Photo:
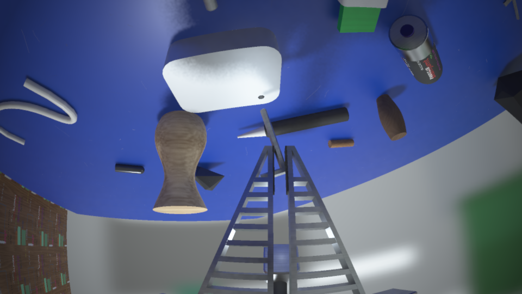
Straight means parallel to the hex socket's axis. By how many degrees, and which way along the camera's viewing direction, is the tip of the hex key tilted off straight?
9° toward the camera
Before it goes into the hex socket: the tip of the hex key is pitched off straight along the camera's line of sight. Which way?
Toward the lens
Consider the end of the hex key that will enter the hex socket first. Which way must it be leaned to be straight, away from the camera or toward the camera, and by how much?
Away from the camera, 9°
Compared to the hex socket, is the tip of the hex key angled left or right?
Left.
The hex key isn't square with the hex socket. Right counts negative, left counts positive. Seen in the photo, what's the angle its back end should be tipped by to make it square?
10°
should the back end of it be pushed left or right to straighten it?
left
